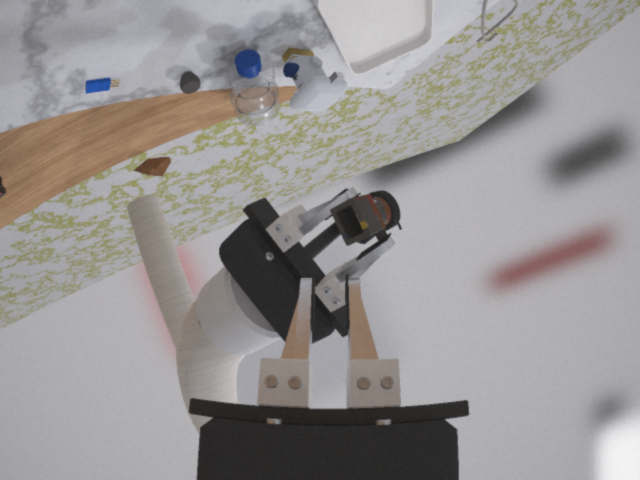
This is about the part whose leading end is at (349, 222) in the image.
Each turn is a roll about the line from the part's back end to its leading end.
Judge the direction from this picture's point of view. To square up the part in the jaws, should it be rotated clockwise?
no

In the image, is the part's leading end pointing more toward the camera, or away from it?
toward

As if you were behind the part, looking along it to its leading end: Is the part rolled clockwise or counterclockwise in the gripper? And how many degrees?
9 degrees counterclockwise
